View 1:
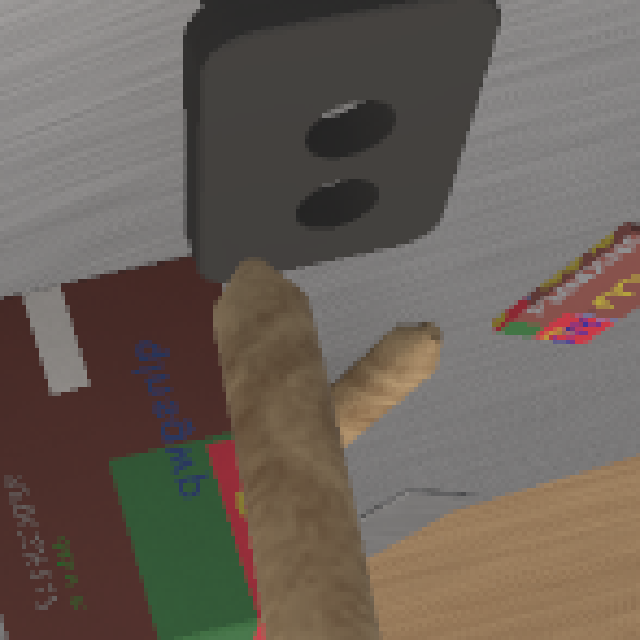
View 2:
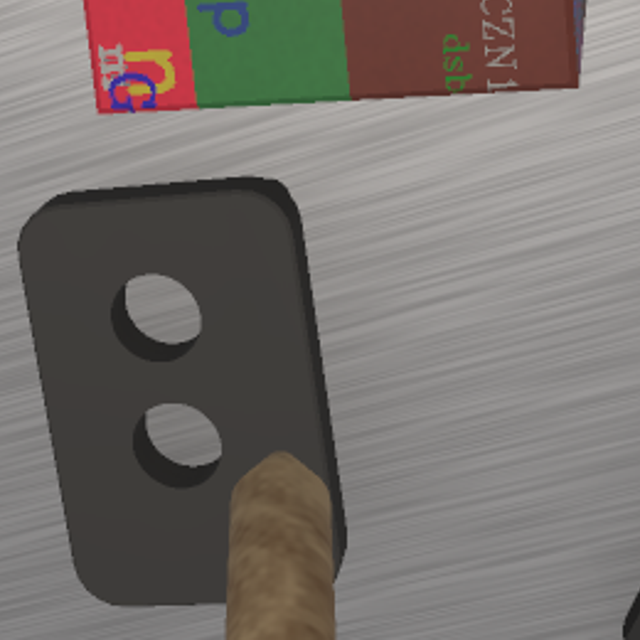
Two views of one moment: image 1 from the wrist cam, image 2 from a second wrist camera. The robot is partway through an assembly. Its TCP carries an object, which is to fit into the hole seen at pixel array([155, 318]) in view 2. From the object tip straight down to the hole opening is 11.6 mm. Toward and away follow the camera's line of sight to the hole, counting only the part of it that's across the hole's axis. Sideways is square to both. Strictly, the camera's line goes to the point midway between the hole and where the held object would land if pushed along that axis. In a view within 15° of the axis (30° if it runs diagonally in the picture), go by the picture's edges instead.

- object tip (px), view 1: [252, 269]
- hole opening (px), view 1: [337, 204]
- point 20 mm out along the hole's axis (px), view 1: [400, 364]
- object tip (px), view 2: [280, 464]
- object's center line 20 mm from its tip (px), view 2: [280, 613]
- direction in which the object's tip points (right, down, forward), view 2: [0.00, -0.42, 0.91]
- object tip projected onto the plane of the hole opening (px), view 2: [302, 414]
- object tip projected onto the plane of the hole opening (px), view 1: [216, 173]
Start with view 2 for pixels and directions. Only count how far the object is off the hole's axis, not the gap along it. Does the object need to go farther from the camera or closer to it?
Closer to the camera, by 1.1 mm.
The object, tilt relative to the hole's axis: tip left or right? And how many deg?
left, 15 degrees
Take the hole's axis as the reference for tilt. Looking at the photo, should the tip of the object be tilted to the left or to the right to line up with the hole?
To the right.
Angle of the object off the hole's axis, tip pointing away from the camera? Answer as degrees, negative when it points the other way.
-6
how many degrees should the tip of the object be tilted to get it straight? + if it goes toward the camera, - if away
-6°
